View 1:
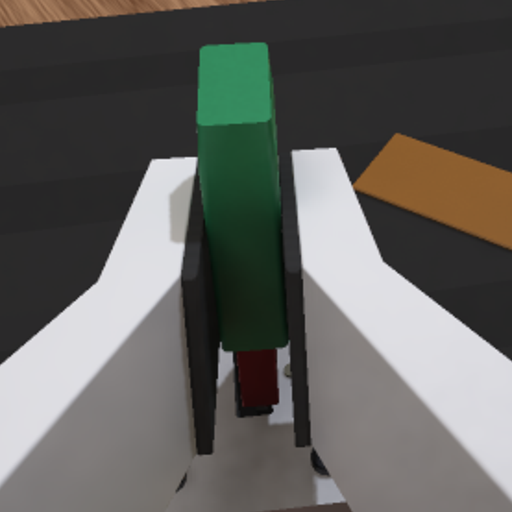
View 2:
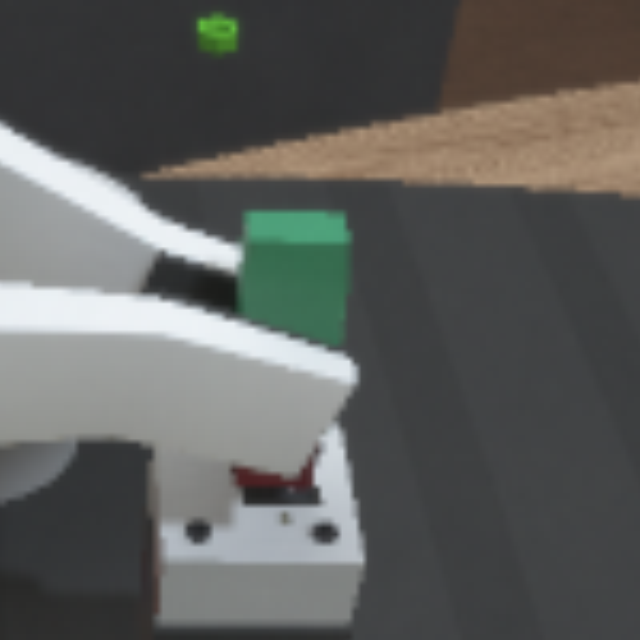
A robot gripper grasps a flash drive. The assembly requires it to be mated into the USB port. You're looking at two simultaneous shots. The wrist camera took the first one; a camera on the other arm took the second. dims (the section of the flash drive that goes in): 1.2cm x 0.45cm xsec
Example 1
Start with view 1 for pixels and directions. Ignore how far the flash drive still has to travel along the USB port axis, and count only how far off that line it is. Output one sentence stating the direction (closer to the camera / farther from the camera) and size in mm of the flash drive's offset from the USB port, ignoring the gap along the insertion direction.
The flash drive is 2.2 mm closer to the camera.
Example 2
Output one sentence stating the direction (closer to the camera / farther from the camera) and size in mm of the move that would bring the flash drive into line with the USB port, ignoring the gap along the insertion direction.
Move it 2.2 mm farther from the camera.
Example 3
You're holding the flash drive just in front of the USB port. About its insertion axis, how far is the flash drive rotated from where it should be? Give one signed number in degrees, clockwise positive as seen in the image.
+2°
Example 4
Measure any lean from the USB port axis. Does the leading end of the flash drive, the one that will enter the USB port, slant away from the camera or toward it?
away
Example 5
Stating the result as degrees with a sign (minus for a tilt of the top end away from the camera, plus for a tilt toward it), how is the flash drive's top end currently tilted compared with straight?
+2°
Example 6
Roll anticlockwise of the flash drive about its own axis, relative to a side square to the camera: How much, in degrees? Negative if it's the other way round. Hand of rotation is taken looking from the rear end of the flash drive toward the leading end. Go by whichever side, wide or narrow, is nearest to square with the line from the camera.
-3
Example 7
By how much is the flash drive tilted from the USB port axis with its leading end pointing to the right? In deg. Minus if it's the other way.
0
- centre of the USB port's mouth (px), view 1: (252, 375)
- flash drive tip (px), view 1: (259, 365)
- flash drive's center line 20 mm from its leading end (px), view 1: (250, 258)
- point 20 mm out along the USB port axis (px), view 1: (242, 269)
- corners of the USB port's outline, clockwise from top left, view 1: (232, 340), (267, 336), (273, 414), (235, 418)
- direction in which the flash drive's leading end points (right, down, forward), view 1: [0.02, 0.81, 0.59]
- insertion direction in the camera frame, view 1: [0.02, 0.83, 0.56]
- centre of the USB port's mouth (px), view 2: (281, 495)
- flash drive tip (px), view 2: (271, 478)
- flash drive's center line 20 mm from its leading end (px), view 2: (282, 377)
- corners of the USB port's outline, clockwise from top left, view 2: (240, 483), (319, 484), (322, 506), (243, 505)
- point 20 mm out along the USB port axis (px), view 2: (298, 397)
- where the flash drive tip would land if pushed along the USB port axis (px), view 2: (268, 500)
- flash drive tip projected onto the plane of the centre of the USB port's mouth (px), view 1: (261, 388)
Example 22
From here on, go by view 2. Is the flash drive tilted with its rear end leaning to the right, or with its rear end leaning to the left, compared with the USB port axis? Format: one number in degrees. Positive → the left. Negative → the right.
2
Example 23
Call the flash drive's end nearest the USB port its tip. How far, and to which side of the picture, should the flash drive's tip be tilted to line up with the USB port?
2° to the left
